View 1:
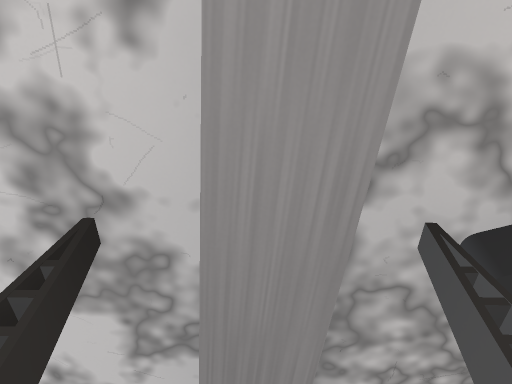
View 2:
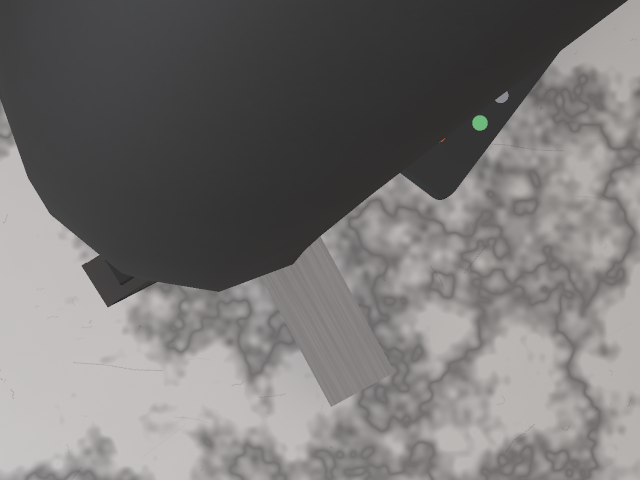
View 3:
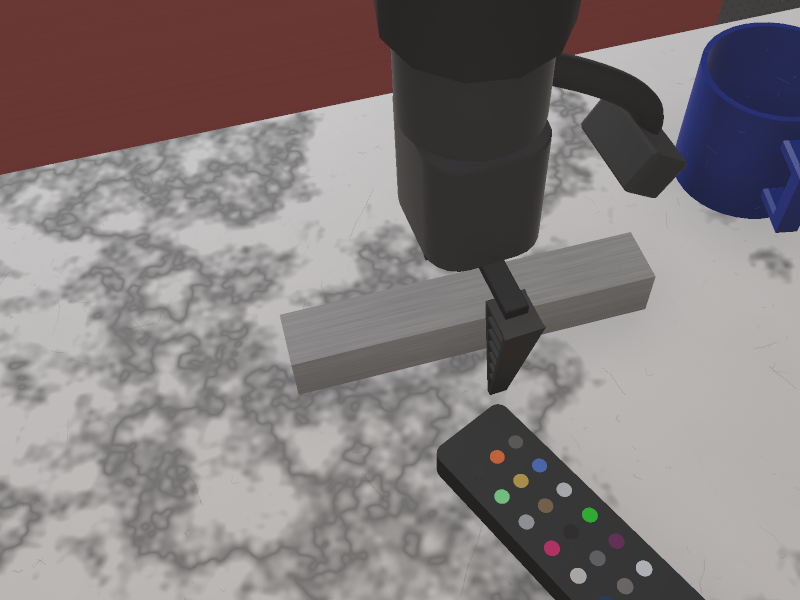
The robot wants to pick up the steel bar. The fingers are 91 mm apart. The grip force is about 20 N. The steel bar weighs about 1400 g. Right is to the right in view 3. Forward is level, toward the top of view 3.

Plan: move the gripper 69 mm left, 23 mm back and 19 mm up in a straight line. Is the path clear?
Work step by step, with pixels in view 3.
Path of the gripper's tip: [463, 319] to [329, 337]
Height above the table: 5 mm to 24 mm
Nothing is in the way.
Answer: Yes.
